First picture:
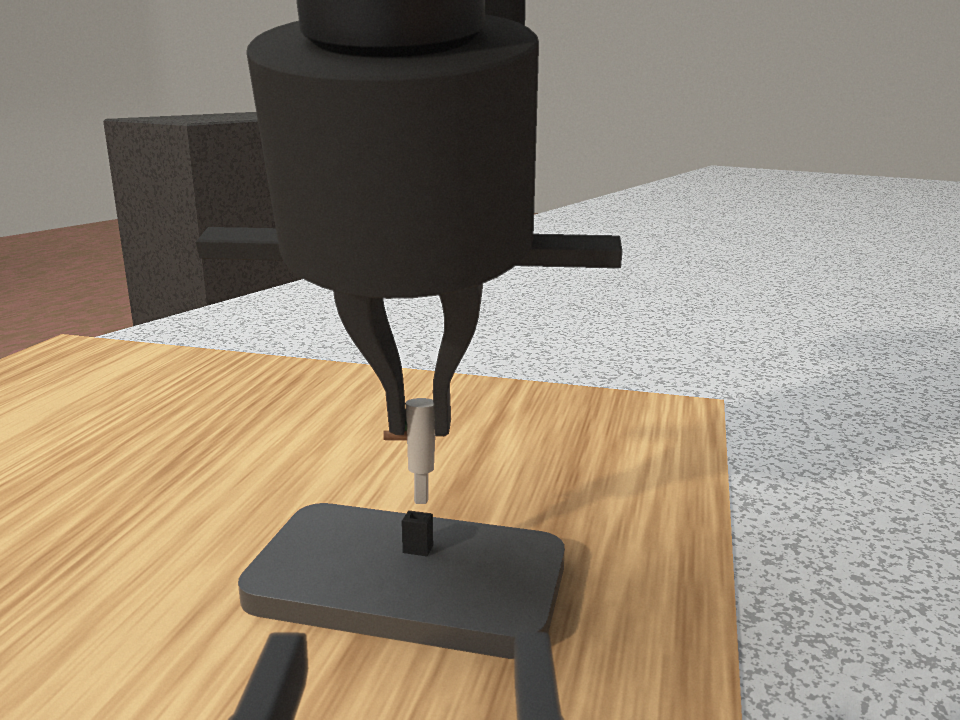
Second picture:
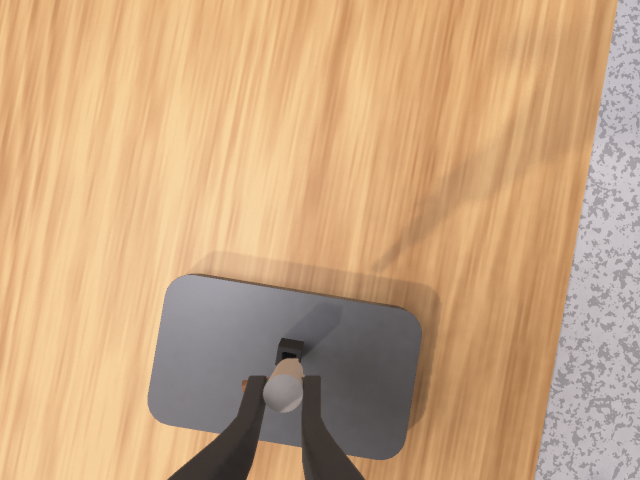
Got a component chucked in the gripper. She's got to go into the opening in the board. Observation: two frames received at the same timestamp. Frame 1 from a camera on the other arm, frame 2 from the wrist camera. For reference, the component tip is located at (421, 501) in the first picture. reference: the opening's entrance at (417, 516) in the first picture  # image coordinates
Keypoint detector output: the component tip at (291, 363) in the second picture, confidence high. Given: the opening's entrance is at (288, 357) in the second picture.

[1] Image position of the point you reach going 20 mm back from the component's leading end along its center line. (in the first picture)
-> (421, 446)
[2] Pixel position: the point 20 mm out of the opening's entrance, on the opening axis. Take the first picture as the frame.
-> (416, 463)
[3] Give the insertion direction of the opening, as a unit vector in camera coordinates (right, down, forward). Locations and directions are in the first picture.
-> [-0.01, 0.94, 0.34]
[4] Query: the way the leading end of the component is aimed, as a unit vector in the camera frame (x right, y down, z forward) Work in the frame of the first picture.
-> [-0.02, 0.96, 0.27]
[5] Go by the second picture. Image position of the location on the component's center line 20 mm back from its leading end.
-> (287, 378)
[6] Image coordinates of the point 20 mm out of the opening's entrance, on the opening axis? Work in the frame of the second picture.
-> (283, 375)
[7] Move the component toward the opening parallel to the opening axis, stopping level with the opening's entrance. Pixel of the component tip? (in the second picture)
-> (292, 358)
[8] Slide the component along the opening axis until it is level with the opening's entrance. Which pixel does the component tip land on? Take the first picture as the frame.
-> (421, 516)
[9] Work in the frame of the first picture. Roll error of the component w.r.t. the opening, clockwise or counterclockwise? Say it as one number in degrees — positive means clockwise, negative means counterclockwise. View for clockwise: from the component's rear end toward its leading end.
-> -15
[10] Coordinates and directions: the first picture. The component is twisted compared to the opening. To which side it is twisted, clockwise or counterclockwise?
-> Counterclockwise
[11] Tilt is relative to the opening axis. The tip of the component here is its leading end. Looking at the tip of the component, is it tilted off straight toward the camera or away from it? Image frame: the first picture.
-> Toward
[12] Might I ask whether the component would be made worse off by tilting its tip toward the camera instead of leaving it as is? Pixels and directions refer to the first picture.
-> Yes
